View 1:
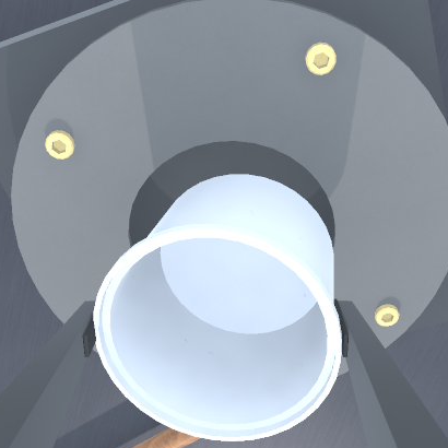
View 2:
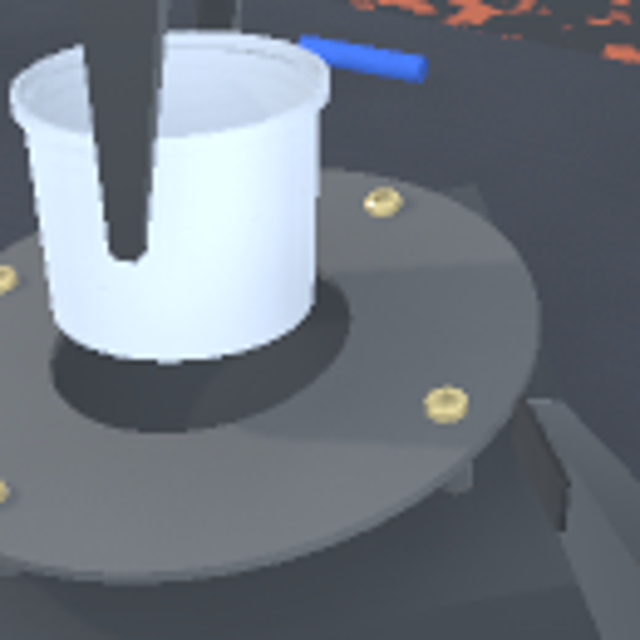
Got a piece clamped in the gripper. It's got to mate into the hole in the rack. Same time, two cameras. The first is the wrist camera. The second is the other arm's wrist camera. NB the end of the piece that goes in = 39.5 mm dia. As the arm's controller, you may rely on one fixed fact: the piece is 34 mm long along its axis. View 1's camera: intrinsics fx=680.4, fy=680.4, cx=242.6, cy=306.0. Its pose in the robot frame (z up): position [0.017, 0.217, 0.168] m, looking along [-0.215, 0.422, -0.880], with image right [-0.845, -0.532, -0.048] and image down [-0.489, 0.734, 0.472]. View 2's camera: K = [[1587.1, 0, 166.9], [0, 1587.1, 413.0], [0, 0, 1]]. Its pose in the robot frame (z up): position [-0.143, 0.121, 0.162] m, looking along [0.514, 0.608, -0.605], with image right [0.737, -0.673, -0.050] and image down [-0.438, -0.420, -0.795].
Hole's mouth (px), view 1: [232, 238]
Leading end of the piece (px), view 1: [244, 259]
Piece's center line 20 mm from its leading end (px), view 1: [228, 305]
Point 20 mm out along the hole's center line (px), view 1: [230, 288]
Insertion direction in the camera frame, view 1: [0.00, -0.60, 0.80]
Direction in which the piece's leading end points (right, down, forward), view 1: [0.16, -0.50, 0.85]
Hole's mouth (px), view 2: [198, 335]
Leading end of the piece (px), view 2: [182, 297]
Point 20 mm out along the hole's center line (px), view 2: [172, 227]
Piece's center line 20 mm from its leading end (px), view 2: [175, 174]
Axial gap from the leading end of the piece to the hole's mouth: 0.009 m
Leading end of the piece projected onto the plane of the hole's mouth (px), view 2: [194, 345]
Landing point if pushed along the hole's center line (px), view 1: [243, 238]
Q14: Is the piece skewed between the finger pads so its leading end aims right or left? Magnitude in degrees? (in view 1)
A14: 9 degrees right
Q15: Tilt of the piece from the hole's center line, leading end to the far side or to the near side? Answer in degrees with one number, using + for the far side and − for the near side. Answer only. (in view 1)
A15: 6
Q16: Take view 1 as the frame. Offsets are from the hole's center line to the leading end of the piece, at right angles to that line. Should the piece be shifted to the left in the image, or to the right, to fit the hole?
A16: It should be shifted to the left.
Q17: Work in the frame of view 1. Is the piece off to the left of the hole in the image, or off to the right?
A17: It's off to the right.
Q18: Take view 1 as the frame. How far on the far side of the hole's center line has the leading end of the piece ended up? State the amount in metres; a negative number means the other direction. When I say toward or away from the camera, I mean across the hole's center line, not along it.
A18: 0.000
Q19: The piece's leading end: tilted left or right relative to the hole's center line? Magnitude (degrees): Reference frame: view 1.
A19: 9 degrees right
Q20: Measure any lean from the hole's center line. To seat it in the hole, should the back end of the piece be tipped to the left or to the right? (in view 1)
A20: right
